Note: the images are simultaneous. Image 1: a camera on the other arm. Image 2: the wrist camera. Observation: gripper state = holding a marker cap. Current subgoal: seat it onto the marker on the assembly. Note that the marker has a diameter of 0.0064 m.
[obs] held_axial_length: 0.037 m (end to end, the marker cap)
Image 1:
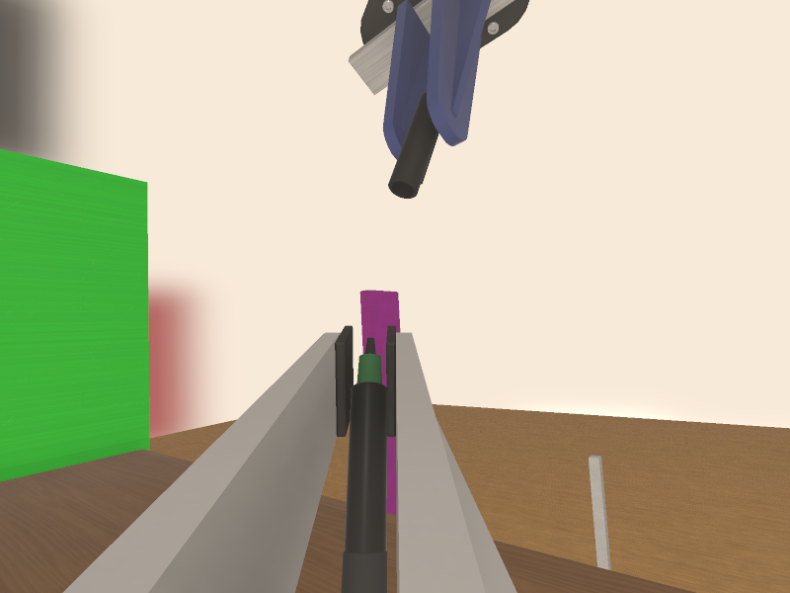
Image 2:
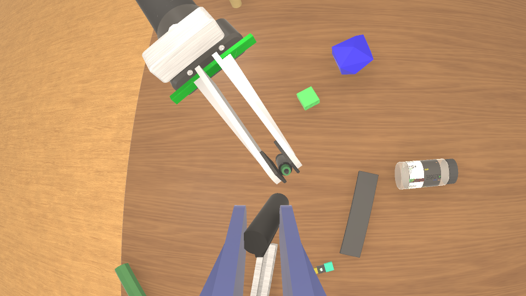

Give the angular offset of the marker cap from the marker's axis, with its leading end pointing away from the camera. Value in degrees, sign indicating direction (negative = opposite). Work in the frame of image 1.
5
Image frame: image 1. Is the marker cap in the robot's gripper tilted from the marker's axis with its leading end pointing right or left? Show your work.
Leading end at (402, 189)
30 mm back along its center line: (427, 118)
If it were straight, that would be at (401, 121)
The difference has a component of 25.5 px right
At about 2.95 px/mm, that's 25.5 / 2.95 = 8.6 mm
Its rear end leans asin(8.6 / 30) = 17° that way, so its leading end points left
Final answer: Left
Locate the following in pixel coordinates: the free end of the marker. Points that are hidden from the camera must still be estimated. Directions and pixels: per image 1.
(370, 338)
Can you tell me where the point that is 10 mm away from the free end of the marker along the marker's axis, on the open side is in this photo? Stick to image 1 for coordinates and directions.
(371, 304)
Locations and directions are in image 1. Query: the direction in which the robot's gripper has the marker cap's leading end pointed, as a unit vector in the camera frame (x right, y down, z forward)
[-0.29, 0.89, -0.35]
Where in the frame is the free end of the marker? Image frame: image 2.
(287, 172)
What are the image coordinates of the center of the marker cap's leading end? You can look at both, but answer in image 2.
(278, 202)
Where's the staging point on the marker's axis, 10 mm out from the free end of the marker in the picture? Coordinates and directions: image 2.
(288, 175)
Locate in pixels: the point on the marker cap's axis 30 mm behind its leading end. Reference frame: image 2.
(259, 233)
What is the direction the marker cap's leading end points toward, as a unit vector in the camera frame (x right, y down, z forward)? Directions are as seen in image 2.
[0.28, -0.21, 0.94]
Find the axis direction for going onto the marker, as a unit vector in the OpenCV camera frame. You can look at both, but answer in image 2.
[0.00, -0.11, 0.99]
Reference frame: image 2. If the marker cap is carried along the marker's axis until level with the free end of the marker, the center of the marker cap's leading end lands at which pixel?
(274, 179)
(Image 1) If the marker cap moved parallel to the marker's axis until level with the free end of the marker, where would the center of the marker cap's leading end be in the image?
(404, 337)
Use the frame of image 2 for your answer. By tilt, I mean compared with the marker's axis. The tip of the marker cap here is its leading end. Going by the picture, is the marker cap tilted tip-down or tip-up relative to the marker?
tip-up
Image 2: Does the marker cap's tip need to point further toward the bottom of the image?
Yes
